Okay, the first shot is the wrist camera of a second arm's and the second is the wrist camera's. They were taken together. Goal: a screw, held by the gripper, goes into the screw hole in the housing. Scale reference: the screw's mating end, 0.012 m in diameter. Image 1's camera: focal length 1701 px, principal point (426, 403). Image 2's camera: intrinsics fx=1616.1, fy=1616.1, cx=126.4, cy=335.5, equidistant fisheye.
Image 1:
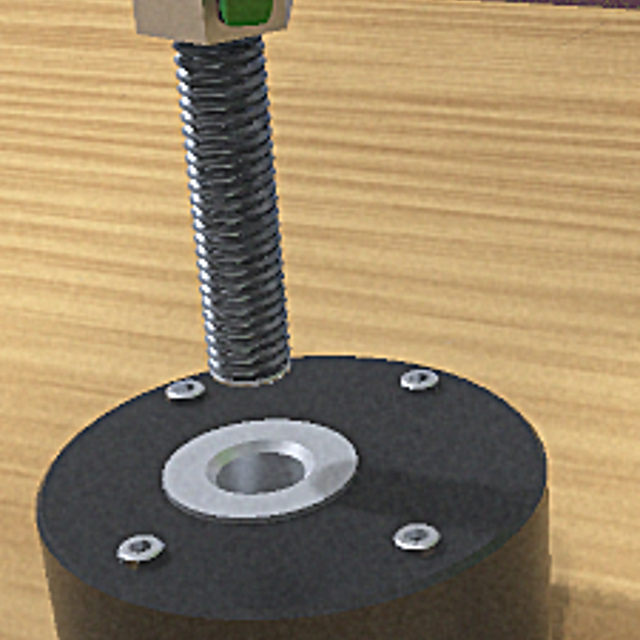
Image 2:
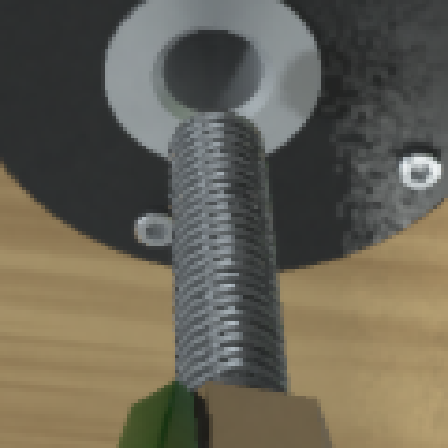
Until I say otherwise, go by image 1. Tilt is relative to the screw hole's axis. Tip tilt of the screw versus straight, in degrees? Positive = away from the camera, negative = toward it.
+2.3°
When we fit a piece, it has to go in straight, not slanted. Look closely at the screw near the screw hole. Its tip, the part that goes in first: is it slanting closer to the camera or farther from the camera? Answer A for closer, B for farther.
B
